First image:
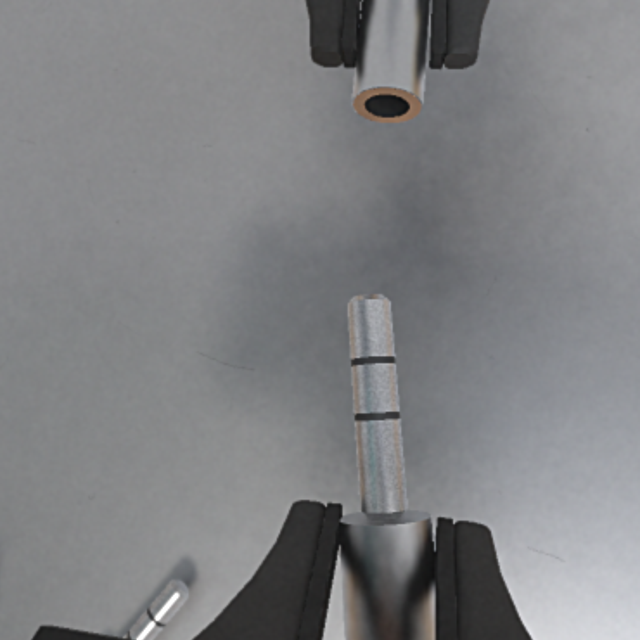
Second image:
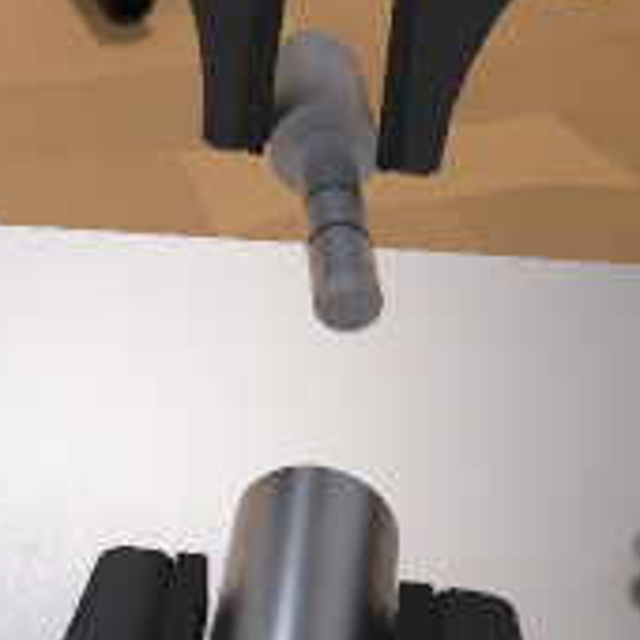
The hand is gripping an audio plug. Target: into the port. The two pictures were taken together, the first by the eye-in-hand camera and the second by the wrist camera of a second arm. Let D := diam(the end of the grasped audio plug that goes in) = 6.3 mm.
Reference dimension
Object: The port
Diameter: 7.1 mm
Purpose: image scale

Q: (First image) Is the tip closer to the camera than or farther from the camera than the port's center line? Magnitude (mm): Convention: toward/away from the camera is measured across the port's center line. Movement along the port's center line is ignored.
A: 3 mm farther

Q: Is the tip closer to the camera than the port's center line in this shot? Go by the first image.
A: No
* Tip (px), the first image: (368, 297)
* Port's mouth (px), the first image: (387, 106)
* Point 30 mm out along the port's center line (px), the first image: (370, 294)
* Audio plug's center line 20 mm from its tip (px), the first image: (378, 438)
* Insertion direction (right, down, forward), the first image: [0.10, -0.96, 0.26]
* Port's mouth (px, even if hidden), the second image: (315, 530)
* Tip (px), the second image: (349, 309)
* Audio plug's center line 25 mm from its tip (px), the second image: (327, 173)
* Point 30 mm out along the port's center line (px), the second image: (346, 279)
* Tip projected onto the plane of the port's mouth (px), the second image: (320, 565)
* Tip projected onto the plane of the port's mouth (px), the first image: (384, 115)
